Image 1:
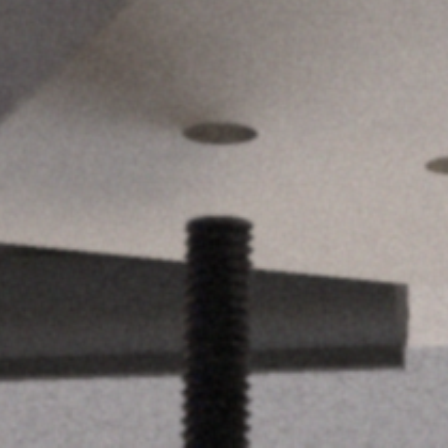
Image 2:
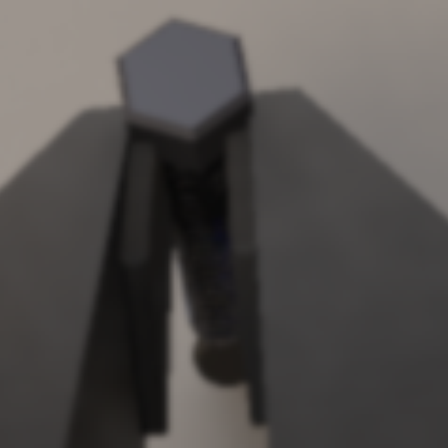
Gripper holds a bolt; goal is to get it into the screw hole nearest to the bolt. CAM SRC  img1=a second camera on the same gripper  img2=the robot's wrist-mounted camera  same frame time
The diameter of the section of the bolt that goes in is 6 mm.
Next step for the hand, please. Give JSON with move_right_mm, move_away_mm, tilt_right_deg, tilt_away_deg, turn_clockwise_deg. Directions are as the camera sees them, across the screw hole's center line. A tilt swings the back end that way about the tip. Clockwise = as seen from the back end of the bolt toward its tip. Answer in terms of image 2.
{"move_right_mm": 0.1, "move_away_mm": 0.2, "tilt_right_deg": 0, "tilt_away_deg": 0, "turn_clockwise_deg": 0}
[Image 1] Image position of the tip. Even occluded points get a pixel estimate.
(219, 223)
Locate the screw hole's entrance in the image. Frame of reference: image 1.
(220, 133)
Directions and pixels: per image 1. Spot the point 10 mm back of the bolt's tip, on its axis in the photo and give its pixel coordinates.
(217, 342)
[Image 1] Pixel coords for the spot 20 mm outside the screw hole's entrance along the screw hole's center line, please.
(215, 369)
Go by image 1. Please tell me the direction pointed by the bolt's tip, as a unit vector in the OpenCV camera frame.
[0.00, -0.92, 0.38]
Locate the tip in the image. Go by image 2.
(221, 315)
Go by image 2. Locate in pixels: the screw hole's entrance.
(228, 353)
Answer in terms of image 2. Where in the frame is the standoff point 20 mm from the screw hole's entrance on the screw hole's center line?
(211, 247)
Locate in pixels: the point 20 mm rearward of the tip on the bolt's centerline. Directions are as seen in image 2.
(203, 201)
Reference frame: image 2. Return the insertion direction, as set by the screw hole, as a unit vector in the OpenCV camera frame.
[0.08, 0.60, 0.79]
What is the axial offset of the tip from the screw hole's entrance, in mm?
8
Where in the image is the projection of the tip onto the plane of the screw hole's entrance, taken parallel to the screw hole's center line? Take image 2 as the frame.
(227, 355)
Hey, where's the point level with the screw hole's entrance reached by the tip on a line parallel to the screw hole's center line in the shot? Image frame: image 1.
(221, 133)
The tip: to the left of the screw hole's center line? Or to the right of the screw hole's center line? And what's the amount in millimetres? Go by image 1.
0 mm
